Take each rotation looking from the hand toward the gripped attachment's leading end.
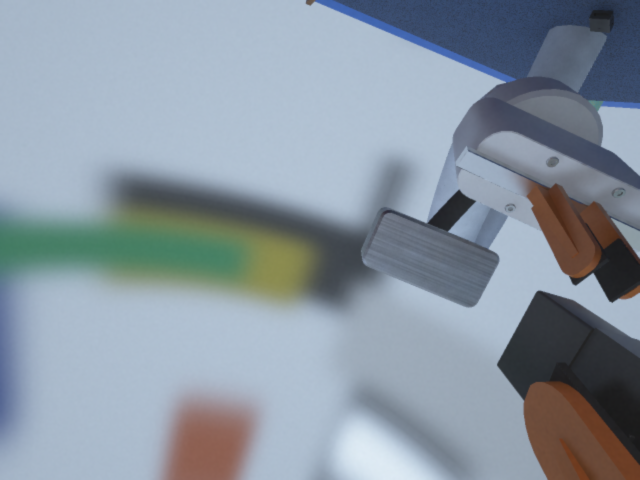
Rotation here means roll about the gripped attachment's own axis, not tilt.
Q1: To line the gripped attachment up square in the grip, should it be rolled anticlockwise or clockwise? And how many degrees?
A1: 19° anticlockwise
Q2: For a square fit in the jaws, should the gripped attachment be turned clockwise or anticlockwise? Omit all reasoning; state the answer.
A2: Anticlockwise
